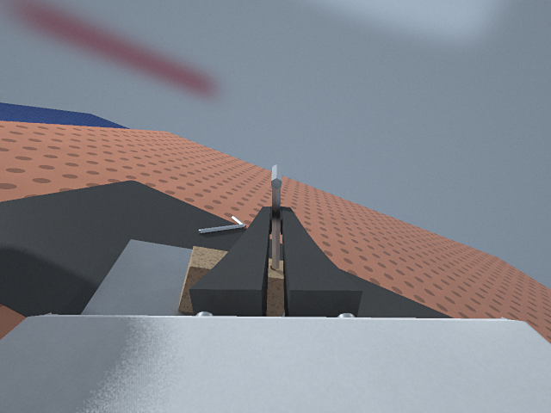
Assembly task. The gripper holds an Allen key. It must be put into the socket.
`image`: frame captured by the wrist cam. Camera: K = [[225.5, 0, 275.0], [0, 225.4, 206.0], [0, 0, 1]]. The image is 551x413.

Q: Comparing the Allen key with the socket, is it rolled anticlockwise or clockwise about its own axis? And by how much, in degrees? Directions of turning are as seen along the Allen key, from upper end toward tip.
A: Unclear from this view: probably between 59.0° clockwise and 7.0° clockwise. I'd look again from closer, or from another side.
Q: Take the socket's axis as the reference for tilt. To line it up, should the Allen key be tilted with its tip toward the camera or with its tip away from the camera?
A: Tilt it 9.8° with its tip toward the camera.
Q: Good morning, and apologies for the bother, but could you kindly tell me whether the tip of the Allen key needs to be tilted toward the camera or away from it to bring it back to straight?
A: Toward
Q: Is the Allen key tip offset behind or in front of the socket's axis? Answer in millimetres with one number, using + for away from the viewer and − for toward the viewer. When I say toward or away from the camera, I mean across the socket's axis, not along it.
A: -1.3
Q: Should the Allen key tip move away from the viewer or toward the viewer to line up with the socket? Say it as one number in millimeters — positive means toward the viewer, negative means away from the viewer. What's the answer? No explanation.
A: -1.3
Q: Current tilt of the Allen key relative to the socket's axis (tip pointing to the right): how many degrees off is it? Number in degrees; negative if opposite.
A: 17.5
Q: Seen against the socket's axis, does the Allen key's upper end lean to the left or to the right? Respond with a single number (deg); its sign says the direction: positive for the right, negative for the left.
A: -17.5
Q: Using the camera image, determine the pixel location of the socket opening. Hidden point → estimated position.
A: (273, 267)
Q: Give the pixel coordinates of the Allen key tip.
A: (275, 267)
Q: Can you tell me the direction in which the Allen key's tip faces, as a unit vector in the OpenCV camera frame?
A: [-0.01, 0.91, 0.41]
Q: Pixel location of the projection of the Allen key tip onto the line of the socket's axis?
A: (274, 265)
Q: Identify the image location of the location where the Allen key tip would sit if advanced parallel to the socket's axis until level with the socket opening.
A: (274, 269)
